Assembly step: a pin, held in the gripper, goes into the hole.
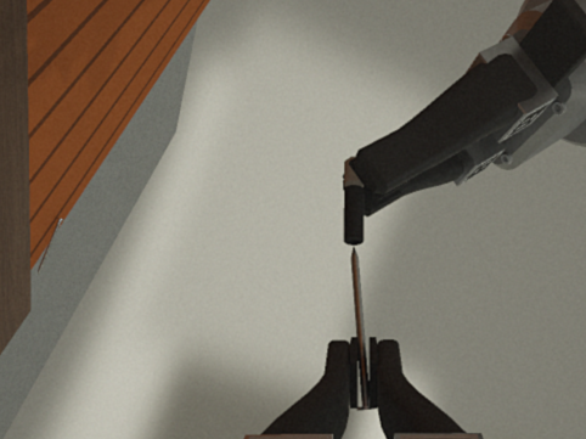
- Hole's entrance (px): x=353, y=242
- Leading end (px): x=353, y=246
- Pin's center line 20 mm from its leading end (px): x=358, y=309
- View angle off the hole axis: 68 deg
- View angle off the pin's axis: 71 deg
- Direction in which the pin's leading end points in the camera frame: [-0.08, -0.96, 0.27]
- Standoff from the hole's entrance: 0.2 mm
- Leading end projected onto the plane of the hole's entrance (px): x=353, y=245
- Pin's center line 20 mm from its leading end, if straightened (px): x=353, y=309

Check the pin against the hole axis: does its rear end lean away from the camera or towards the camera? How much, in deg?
2 deg away

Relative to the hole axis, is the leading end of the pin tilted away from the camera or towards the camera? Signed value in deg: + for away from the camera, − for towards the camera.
-2

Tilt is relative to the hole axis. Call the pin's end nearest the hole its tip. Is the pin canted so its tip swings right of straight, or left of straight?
Left

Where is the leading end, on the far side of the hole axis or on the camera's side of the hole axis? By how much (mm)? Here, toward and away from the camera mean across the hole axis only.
2.9 mm to the far side

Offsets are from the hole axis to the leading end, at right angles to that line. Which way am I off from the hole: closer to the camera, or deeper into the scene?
Deeper into the scene.
